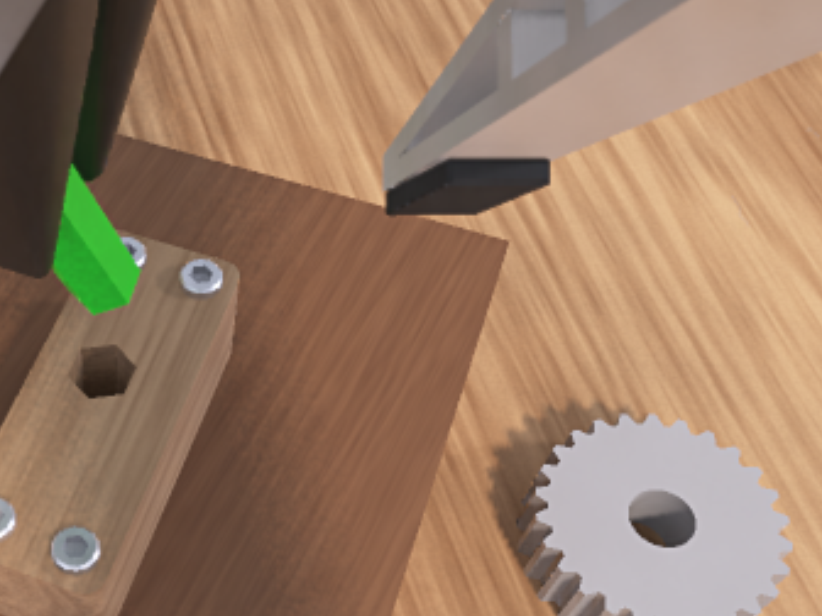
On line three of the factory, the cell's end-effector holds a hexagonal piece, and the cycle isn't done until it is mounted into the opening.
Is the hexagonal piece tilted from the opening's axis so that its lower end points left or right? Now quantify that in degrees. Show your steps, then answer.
Lower end at [107, 284]
10 mm back along its center line: [81, 248]
If it were straight, that would be at [105, 235]
The difference has a component of 24.0 px left
At about 7.77 px/mm, that's 24.0 / 7.77 = 3.1 mm
Its back end leans asin(3.1 / 10) = 18° that way, so its lower end points right
Final answer: 18° right

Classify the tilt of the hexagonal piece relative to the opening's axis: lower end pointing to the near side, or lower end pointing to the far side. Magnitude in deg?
9° to the far side

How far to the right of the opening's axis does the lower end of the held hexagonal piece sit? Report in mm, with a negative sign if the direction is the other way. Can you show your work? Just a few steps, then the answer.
Lower end at [107, 284], opening at [102, 371]
Gap along the axis ≈ 21.9 mm
Pushed straight in, it lands at [110, 373]
Its miss has a component of 8.6 px right
Scale that way ≈ 6.58 px/mm
Offset = 8.6 / 6.58 = 1.3 mm
Final answer: 1.3

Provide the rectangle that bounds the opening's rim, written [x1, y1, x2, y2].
[69, 345, 135, 398]

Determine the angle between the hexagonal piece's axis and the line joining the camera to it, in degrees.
34

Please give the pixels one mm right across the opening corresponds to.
6.6

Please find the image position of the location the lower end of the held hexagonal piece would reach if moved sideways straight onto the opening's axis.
[97, 281]

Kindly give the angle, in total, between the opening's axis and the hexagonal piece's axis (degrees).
20
